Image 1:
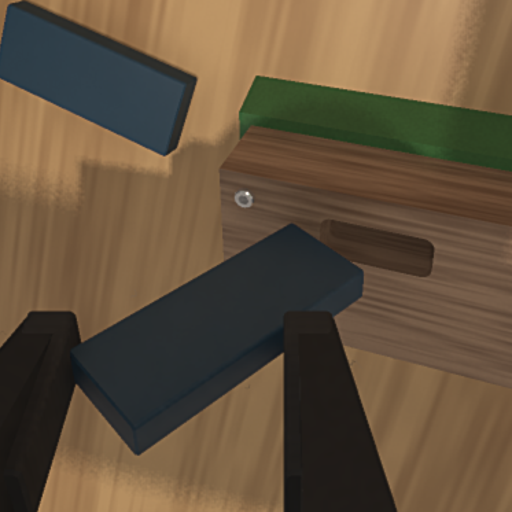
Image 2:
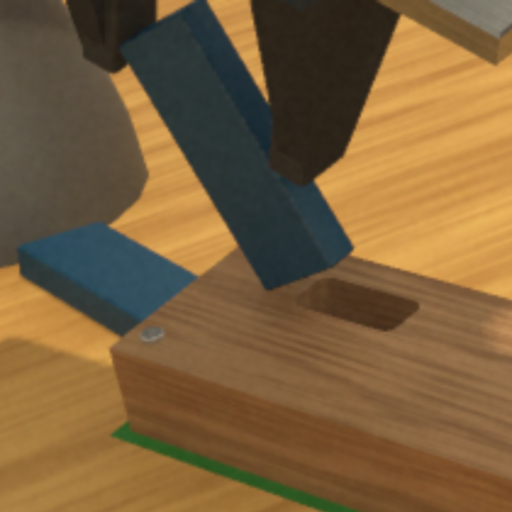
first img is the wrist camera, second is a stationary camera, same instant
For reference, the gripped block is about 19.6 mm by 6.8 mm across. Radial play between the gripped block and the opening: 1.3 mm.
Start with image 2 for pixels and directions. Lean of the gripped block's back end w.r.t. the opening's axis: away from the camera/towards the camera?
Away

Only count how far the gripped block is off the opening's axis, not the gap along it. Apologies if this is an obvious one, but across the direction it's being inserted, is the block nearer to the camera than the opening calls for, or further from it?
further

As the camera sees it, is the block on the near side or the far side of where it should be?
the far side

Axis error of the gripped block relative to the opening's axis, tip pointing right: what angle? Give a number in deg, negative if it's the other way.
+19

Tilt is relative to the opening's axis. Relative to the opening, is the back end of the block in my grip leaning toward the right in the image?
No
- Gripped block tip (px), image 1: [326, 258]
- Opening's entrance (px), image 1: [375, 248]
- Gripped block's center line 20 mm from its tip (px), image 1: [246, 308]
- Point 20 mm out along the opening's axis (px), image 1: [349, 321]
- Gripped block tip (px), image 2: [310, 271]
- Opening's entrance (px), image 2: [356, 303]
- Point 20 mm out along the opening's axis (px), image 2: [335, 202]
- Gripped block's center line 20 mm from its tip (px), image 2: [249, 170]
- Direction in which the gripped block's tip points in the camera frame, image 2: [0.54, 0.82, 0.21]
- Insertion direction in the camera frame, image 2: [0.26, 0.75, 0.61]
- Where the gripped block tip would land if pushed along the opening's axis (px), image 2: [315, 295]
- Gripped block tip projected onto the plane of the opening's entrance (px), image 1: [333, 242]
